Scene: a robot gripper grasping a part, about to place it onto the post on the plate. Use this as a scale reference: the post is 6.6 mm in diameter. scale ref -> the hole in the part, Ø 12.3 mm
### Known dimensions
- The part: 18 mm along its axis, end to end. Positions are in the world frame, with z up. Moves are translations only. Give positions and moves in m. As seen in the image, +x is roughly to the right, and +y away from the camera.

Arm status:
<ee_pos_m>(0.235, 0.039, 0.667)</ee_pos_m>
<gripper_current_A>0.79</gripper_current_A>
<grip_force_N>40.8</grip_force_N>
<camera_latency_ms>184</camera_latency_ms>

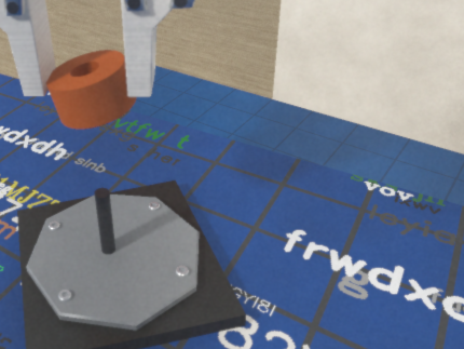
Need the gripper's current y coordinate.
0.039 m
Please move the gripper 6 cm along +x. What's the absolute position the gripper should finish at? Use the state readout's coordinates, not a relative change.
(0.295, 0.039, 0.667)
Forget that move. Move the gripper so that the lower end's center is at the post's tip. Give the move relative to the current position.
(-0.002, -0.009, -0.037)
